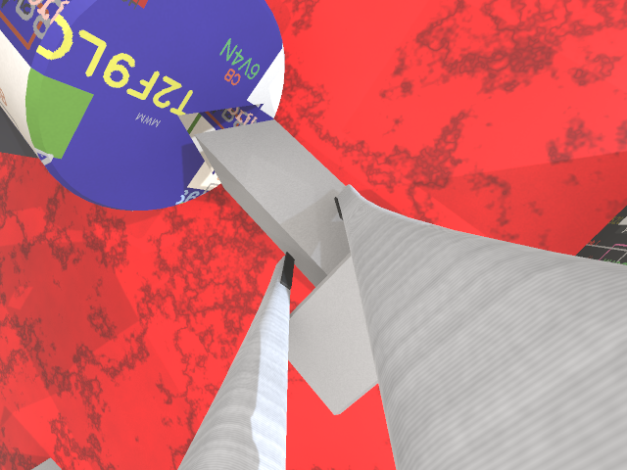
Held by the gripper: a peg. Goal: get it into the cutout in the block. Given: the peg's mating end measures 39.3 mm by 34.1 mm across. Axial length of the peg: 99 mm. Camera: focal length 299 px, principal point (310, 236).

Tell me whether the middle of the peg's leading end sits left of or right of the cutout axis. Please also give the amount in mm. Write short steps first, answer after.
Tip at (231, 147), cutout at (221, 133)
Gap along the axis ≈ 7.4 mm
Pushed straight in, it lands at (220, 136)
Its miss has a component of 2.2 px left
Scale that way ≈ 2.36 px/mm
Offset = 2.2 / 2.36 = 0.9 mm
Final answer: 0.9 mm left
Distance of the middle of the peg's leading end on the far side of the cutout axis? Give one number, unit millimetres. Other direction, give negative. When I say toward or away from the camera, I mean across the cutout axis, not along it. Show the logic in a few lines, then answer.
Tip at (231, 147), cutout at (221, 133)
Gap along the axis ≈ 7.4 mm
Pushed straight in, it lands at (220, 136)
Its miss has a component of 1.8 px away from the camera
Scale that way ≈ 1.58 px/mm
Offset = 1.8 / 1.58 = 1.1 mm
Final answer: 1.1
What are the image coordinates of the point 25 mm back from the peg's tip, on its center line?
(270, 187)
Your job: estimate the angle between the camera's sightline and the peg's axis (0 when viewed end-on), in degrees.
55
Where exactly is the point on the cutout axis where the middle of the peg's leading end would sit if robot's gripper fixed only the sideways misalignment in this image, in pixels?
(232, 144)
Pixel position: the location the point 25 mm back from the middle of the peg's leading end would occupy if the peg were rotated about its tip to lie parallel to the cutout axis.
(270, 187)
